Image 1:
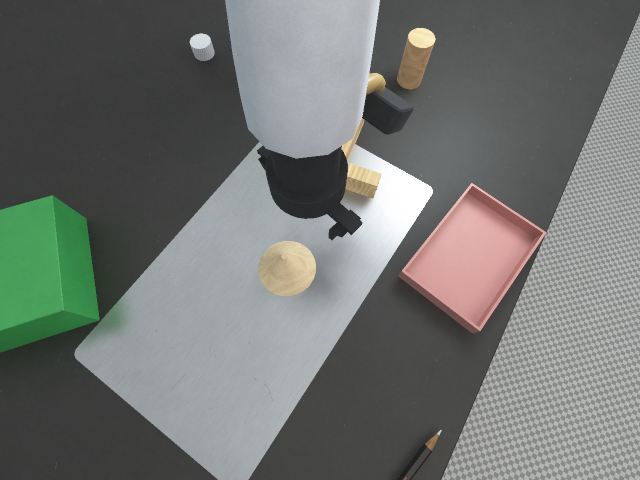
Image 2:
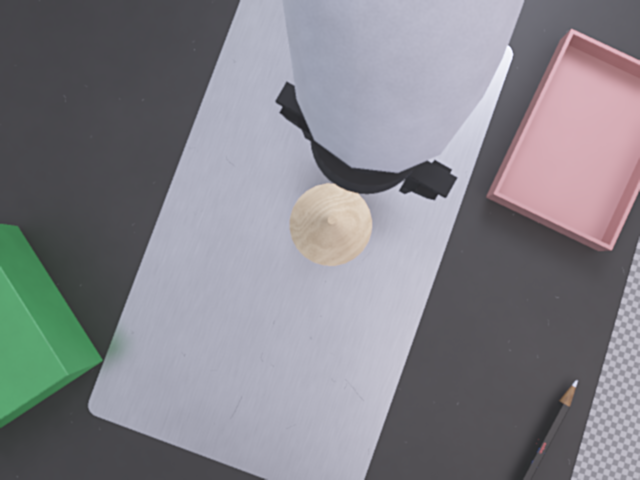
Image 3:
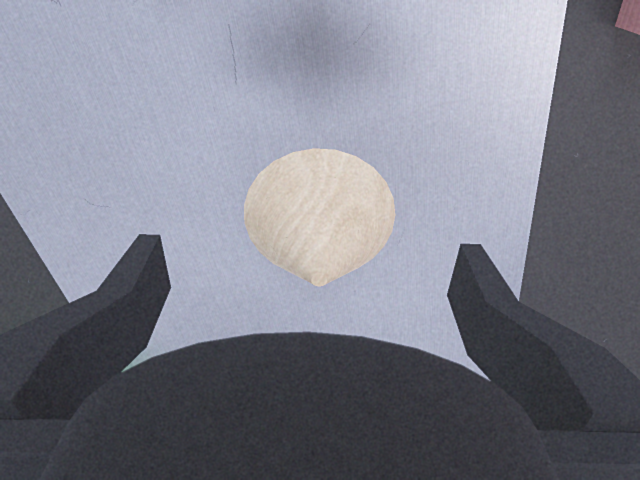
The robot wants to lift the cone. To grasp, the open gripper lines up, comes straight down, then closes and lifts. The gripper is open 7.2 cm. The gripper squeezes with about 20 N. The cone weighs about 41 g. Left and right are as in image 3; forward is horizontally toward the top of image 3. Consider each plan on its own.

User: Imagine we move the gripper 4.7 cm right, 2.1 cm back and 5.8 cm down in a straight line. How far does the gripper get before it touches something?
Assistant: All the way

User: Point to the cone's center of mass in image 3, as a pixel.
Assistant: (319, 233)

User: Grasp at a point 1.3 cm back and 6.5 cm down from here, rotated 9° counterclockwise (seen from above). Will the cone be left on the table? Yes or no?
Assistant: Yes

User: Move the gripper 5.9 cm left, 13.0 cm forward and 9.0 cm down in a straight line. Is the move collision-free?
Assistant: No
